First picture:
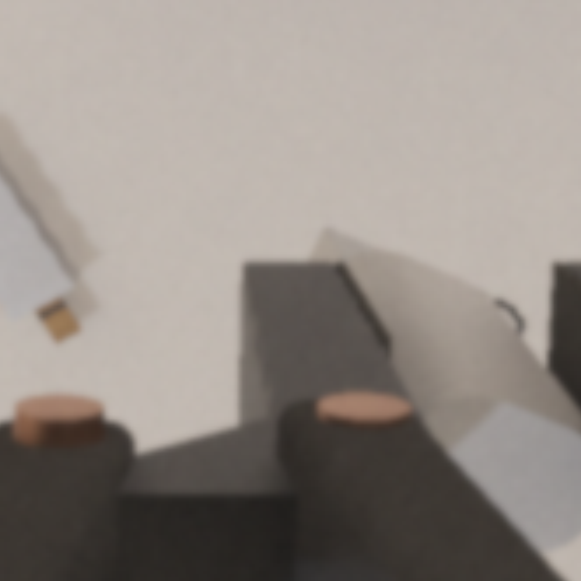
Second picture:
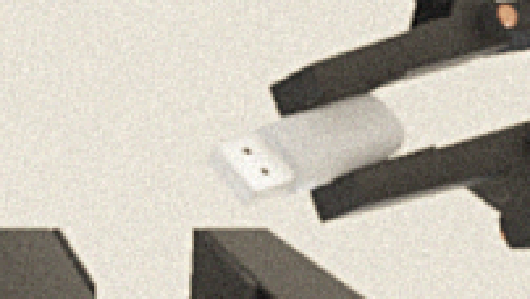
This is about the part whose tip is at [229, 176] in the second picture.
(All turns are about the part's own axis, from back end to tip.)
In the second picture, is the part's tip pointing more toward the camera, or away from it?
Toward

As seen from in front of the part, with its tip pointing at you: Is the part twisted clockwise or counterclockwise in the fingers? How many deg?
Counterclockwise, 24°

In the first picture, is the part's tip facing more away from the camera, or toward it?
Away

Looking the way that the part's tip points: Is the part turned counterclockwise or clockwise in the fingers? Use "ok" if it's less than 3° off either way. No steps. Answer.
Clockwise

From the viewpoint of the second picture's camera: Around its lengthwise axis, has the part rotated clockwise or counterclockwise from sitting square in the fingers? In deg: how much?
Counterclockwise, 24°

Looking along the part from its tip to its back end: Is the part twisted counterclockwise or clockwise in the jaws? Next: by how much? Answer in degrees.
Counterclockwise, 24°
